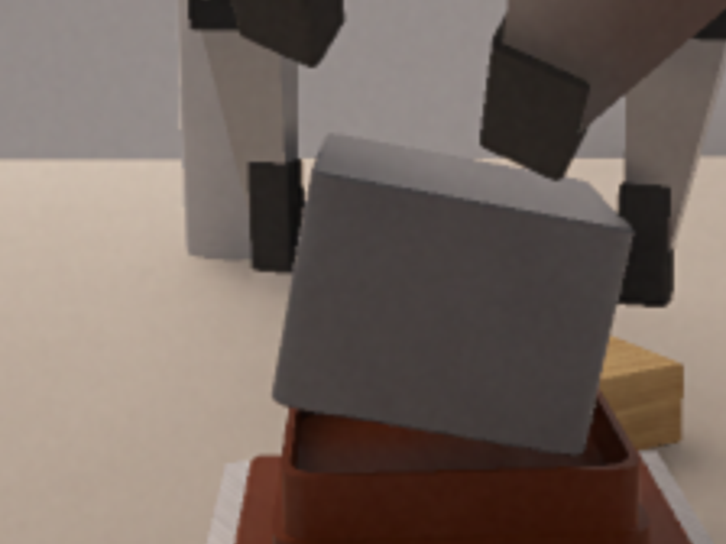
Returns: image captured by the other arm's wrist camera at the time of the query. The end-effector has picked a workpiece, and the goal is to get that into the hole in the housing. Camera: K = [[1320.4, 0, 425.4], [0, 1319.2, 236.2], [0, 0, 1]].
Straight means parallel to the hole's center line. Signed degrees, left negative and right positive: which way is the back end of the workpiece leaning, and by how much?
+11°

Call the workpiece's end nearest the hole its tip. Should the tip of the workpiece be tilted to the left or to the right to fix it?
The tip should be tilted to the right.

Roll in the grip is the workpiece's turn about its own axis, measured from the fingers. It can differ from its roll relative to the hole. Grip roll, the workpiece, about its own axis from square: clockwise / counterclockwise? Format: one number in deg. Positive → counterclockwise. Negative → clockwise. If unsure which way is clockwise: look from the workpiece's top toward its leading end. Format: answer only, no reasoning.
23
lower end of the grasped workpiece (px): [424, 383]
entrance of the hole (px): [450, 410]
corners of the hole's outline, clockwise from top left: [300, 367], [577, 361], [635, 464], [288, 474]
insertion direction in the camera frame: [0.00, 0.98, 0.21]
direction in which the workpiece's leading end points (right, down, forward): [-0.19, 0.96, 0.19]
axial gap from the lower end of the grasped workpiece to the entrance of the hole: 6 mm
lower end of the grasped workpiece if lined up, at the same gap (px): [450, 380]
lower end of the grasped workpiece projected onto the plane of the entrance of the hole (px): [424, 414]
